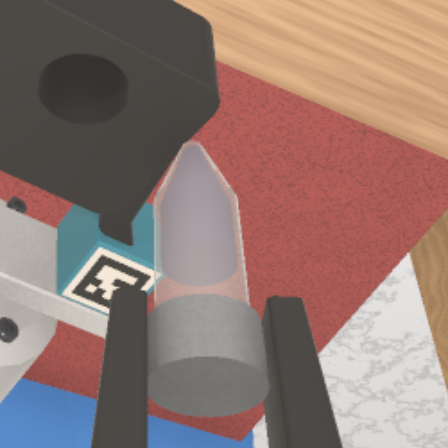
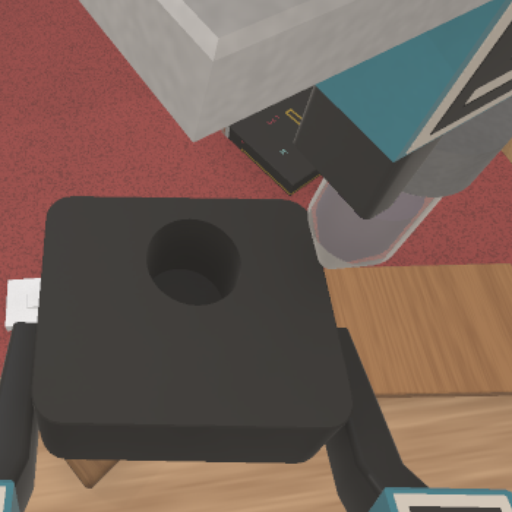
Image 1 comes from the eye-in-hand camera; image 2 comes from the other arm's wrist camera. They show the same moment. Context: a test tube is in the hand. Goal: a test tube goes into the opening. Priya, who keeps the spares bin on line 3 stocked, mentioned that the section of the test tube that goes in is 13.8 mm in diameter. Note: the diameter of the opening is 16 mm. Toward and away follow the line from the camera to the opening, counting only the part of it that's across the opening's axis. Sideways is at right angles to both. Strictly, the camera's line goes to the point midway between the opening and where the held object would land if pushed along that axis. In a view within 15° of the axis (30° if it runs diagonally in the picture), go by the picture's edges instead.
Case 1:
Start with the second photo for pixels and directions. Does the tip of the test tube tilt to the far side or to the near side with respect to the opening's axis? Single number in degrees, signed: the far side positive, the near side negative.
1
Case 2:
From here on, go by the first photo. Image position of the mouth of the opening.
(83,90)
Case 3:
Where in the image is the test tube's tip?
(191,147)
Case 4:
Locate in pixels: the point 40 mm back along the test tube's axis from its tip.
(205,367)
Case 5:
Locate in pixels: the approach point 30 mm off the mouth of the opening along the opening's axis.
(68,232)
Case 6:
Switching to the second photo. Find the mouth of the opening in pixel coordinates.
(193,260)
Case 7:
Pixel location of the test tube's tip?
(328,259)
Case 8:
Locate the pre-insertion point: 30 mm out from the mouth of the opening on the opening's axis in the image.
(218,152)
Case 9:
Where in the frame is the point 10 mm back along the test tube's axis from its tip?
(348,231)
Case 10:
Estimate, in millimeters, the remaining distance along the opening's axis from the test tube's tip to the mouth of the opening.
1 mm
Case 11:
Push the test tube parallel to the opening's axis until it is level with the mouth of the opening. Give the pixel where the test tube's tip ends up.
(327,262)
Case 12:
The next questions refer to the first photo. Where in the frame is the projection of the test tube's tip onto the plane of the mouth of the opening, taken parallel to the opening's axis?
(191,143)
